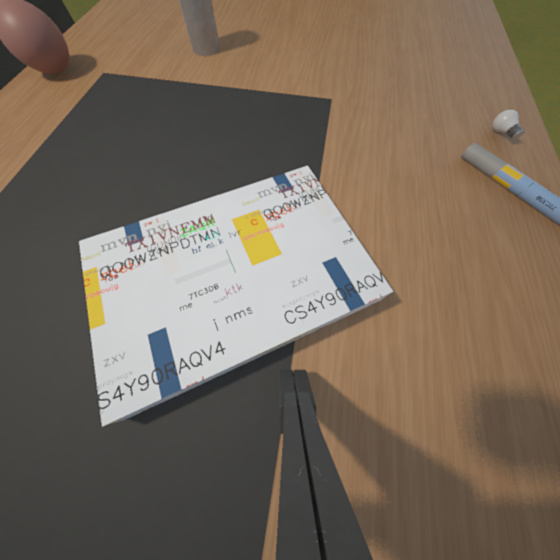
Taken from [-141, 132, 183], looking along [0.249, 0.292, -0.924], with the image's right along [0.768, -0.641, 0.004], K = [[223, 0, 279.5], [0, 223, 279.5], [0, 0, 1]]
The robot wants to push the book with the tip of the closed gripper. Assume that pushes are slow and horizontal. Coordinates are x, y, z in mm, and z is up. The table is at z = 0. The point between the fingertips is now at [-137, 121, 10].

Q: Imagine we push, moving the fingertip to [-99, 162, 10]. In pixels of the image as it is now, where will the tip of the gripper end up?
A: [294, 305]

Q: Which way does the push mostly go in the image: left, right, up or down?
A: up

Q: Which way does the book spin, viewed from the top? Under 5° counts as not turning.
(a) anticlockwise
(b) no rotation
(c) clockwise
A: a
